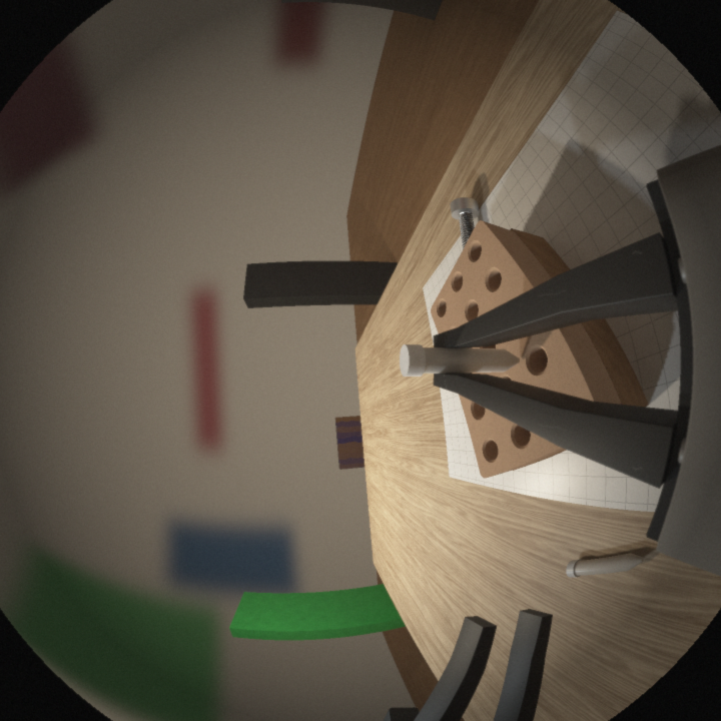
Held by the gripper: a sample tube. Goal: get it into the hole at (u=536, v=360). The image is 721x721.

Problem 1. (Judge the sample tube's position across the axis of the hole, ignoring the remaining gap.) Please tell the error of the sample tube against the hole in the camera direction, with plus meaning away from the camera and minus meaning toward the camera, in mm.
+14.2 mm

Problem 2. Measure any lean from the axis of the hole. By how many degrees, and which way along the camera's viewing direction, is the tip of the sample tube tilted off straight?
6° toward the camera

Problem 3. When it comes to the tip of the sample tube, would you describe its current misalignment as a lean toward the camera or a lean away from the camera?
Toward
